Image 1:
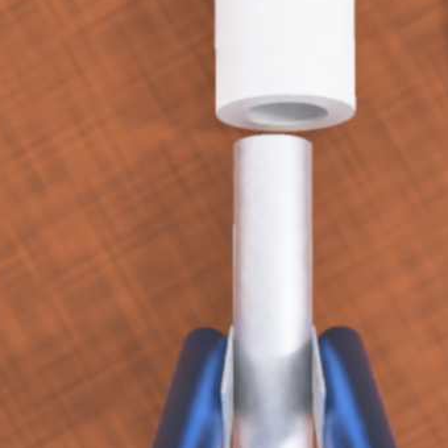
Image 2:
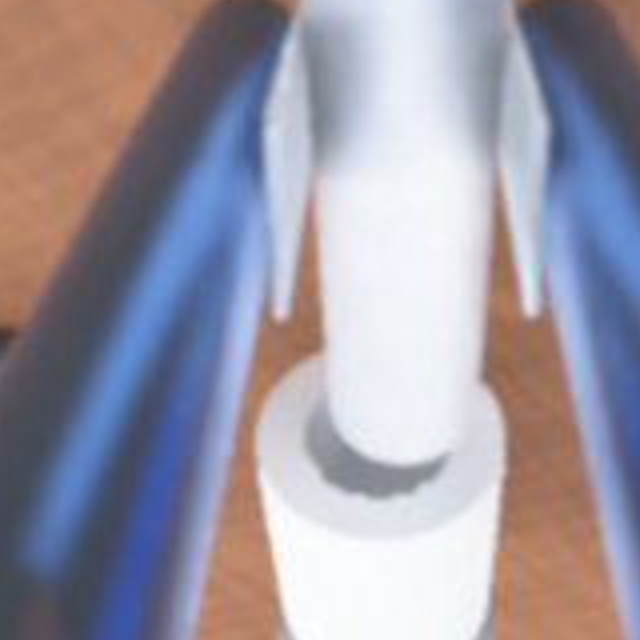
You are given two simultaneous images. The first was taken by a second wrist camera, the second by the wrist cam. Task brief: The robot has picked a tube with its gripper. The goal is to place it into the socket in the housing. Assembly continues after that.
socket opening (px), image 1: (285, 114)
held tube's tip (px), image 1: (272, 145)
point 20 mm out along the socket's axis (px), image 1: (286, 195)
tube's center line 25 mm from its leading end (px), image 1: (272, 247)
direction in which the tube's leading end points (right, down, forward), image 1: [0.00, -1.00, 0.05]
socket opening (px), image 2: (379, 435)
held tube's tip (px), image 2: (403, 401)
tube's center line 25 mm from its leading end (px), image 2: (403, 282)
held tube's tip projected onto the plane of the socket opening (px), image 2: (403, 434)
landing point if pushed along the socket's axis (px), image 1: (272, 114)
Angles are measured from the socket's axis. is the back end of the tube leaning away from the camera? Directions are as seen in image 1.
no
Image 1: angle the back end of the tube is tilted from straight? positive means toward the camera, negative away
+2°
